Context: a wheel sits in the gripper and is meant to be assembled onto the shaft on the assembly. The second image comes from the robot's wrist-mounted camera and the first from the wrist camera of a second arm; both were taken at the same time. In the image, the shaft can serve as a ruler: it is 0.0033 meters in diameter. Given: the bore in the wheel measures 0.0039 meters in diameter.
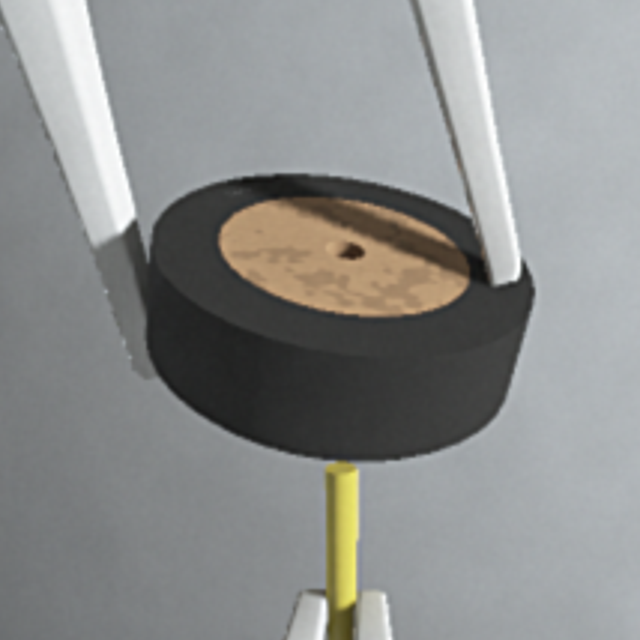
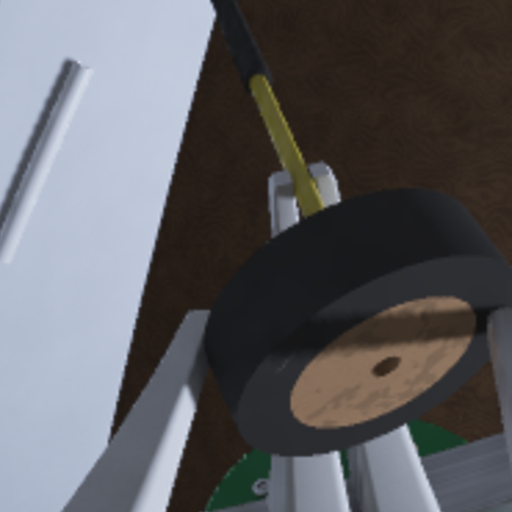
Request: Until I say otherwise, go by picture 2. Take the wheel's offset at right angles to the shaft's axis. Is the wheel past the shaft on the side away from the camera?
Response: No
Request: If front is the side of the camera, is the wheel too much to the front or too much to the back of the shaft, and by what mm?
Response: Too much to the front, 1.7 mm.
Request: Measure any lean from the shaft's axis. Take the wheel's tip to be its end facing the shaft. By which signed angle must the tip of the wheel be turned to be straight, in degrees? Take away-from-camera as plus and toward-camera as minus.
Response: +18°
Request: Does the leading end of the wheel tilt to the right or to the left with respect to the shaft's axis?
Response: Left
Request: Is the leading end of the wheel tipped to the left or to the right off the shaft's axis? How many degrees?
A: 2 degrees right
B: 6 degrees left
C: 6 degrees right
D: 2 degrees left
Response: B
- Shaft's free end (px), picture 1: [340, 468]
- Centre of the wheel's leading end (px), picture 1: [328, 350]
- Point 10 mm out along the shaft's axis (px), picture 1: [340, 376]
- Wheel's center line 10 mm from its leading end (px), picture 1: [343, 263]
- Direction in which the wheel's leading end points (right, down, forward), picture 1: [-0.16, 0.84, 0.52]
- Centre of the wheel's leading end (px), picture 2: [343, 295]
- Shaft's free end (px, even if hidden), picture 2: [330, 247]
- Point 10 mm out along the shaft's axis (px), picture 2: [349, 290]
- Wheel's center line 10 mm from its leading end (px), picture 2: [380, 357]
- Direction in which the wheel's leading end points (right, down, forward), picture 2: [-0.44, -0.60, 0.67]
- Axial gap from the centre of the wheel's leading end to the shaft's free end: 12.3 mm
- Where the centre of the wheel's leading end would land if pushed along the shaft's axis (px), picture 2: [319, 241]
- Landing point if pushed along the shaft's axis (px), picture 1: [329, 462]
